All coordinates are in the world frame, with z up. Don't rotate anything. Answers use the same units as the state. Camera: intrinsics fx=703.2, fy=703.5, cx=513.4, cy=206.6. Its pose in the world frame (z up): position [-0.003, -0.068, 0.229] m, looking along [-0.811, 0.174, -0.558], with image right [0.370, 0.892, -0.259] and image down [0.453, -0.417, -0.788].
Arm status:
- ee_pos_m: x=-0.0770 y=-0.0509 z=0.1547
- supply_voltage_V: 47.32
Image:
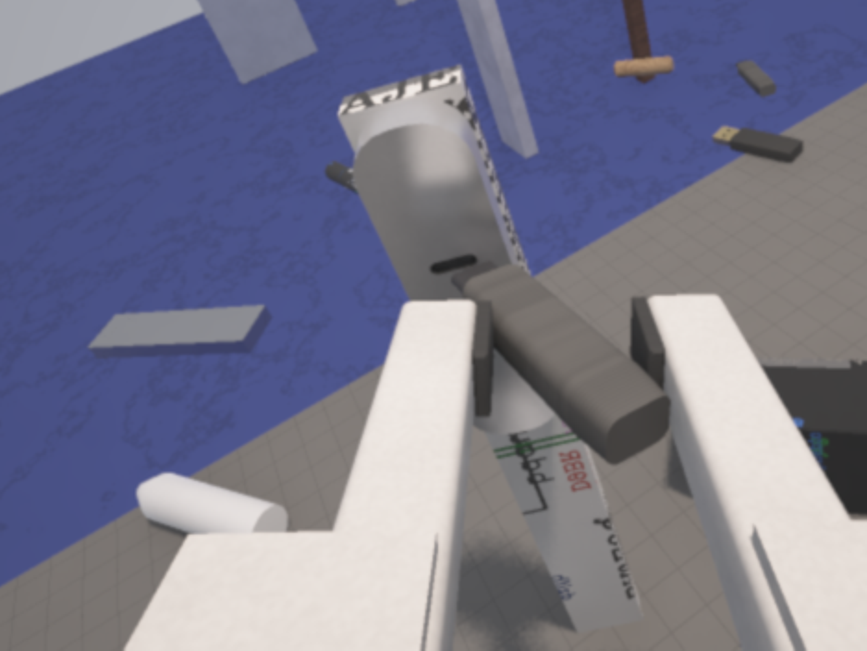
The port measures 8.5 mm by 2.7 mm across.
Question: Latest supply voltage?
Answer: 47.32 V
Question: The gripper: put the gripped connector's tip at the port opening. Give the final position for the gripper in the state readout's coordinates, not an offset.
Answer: x=-0.0798 y=-0.0531 z=0.1558
